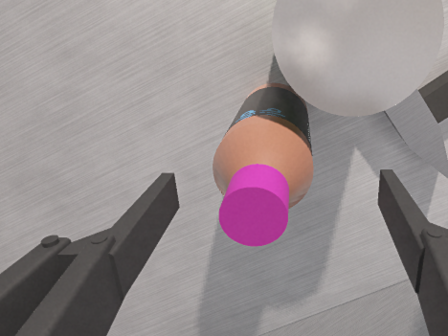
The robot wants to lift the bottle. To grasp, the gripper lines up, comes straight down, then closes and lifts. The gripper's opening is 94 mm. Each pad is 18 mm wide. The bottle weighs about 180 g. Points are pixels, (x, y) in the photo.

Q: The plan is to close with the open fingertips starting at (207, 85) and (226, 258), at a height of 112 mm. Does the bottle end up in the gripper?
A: No.
